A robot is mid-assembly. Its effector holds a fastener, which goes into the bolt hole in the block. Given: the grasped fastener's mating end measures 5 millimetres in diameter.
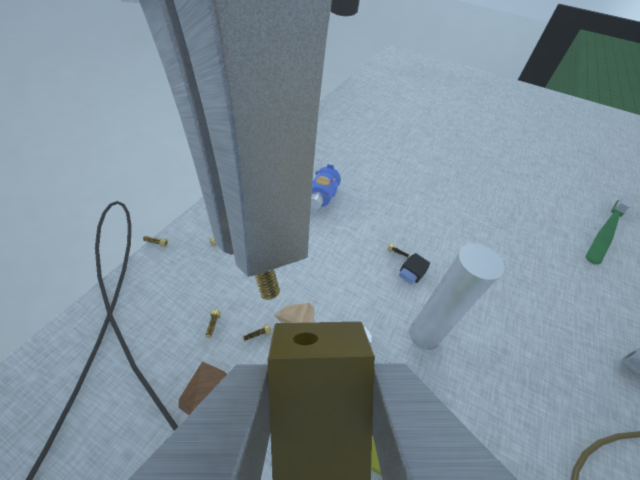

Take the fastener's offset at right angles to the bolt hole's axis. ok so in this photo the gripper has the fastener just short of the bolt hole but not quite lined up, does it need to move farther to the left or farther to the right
farther to the right
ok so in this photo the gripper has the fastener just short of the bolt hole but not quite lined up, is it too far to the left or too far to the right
too far to the left
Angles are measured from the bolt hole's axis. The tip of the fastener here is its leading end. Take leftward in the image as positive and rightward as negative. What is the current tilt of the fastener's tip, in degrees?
-11°
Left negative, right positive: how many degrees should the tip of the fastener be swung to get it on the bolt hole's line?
-11°
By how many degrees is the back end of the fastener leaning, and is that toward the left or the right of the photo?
11°, toward the left.
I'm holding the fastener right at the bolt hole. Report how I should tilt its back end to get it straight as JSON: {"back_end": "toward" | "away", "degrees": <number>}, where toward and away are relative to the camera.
{"back_end": "away", "degrees": 12}
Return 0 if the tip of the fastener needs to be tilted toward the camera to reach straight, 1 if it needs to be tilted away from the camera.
0
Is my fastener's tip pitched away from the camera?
Yes.
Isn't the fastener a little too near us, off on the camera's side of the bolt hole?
No
